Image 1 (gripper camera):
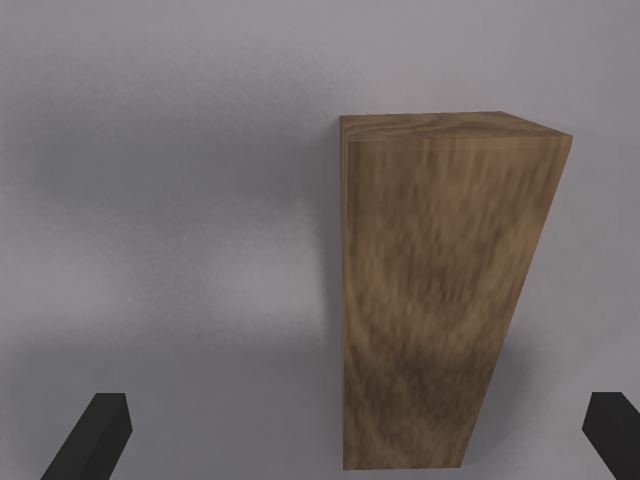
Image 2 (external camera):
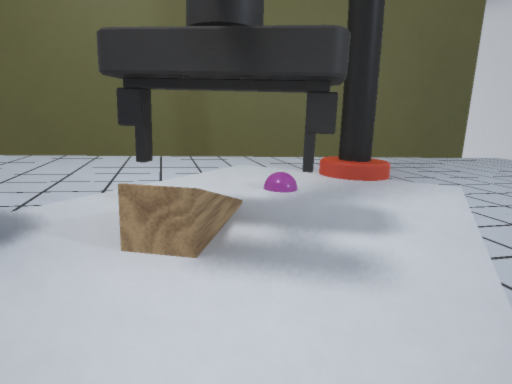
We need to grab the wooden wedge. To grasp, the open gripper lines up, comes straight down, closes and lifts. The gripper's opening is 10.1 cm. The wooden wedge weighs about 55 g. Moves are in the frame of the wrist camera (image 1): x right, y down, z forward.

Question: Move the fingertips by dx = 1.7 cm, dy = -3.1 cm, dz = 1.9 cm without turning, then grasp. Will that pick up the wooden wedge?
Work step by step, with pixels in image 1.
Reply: Open fingertips: (223, 265) and (608, 264)
Their height above the table: 0.9 cm
Way in: clear.
The fingers overlap it by 1.7 cm from their tips.
Width at the pads: 3.9 cm
Once gripped, the pads press on it head-on.
Weight: about 55 g
Center of mass: (419, 286), 0.5 cm horizontally from the middle of where it's gripped
The pads can hold that.
Answer: Yes

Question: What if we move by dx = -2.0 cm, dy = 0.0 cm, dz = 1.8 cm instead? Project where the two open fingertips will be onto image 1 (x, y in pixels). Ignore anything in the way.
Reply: (80, 385) and (468, 384)

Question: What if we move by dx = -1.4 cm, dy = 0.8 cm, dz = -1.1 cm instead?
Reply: (38, 471) and (547, 469)
